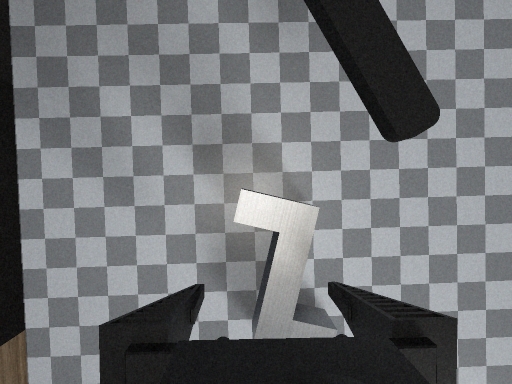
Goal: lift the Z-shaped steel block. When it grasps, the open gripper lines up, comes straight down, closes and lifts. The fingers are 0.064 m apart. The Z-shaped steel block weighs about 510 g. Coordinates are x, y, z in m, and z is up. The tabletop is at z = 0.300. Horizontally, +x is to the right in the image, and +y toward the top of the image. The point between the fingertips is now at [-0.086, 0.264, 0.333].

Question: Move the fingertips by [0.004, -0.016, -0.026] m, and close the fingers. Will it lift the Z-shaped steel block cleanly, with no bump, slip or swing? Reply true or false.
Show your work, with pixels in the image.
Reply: Open fingertips: [217, 302] and [323, 300]
Their height above the table: 0.007 m
Way in: clear.
The fingers overlap it by 0.021 m from their tips.
Width at the pads: 0.020 m
Once gripped, the pads press on it about 15° from head-on.
Weight: about 510 g
Center of mass: [283, 269], 0.022 m horizontally from the middle of where it's gripped
The pads can hold that.
Answer: true

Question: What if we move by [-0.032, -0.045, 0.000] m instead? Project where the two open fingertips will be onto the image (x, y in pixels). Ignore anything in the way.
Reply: [143, 376] and [267, 373]

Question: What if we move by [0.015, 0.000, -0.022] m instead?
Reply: [235, 277] and [343, 275]
